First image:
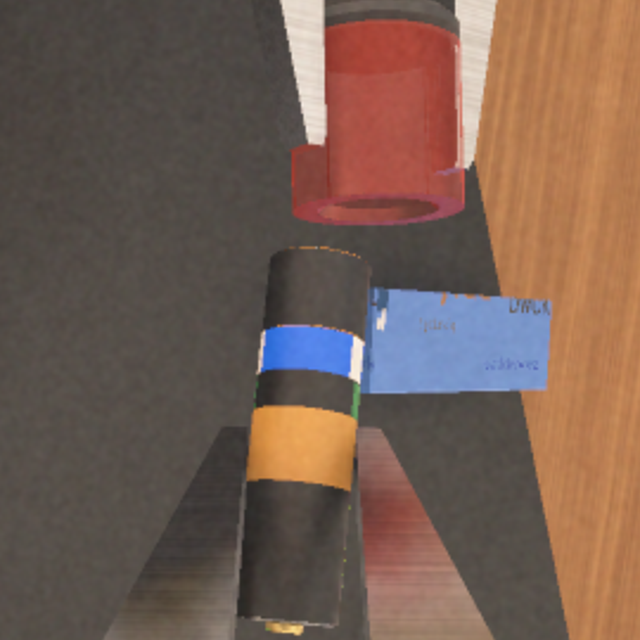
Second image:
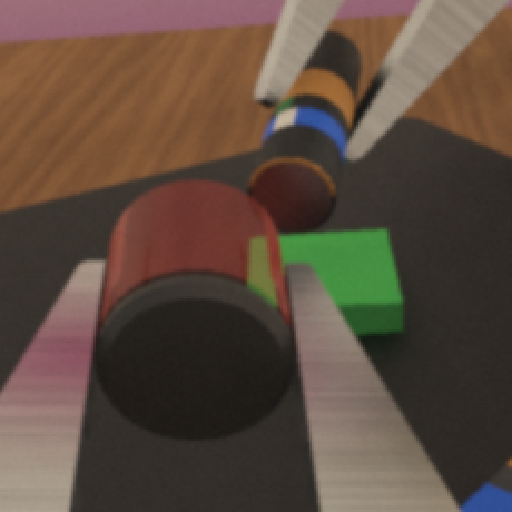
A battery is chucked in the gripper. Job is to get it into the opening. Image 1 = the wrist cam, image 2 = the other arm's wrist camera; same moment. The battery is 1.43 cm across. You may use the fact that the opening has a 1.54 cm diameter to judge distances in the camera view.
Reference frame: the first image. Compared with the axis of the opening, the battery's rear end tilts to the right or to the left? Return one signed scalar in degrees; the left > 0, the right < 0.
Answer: 7

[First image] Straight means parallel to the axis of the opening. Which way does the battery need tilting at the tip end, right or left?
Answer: Left

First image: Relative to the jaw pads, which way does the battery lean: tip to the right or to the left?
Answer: right

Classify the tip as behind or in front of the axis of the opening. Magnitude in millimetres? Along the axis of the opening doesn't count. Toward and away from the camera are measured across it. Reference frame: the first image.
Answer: in front, 13.5 mm

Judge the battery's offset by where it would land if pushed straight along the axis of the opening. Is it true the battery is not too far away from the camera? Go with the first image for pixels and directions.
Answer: Yes

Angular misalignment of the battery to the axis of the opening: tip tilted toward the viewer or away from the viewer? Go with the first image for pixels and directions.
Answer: away

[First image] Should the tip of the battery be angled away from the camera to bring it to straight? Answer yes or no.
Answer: no

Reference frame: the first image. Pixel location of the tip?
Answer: [320, 262]

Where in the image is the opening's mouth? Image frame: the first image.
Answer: [378, 210]

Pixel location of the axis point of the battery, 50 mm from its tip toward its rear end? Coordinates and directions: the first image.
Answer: [284, 622]

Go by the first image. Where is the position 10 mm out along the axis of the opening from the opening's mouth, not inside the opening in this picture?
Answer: [380, 275]

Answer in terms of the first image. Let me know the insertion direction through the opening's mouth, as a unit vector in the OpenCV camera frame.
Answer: [-0.02, -1.00, 0.01]

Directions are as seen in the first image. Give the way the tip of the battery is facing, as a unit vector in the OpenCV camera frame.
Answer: [0.10, -0.97, 0.20]

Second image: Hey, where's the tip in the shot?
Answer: [291, 197]

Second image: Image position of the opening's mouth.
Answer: [195, 255]

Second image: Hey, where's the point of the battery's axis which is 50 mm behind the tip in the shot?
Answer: [326, 63]

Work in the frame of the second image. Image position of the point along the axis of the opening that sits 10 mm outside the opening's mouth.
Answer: [195, 223]

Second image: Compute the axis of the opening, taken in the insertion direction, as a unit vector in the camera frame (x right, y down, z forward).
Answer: [0.00, 0.53, -0.85]

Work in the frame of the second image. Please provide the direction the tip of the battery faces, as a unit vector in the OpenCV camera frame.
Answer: [-0.21, 0.58, -0.78]

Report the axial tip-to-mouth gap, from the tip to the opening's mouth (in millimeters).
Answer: 9.7 mm

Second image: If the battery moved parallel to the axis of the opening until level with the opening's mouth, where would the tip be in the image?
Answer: [296, 228]

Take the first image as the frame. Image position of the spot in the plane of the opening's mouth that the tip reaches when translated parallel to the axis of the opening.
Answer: [318, 194]
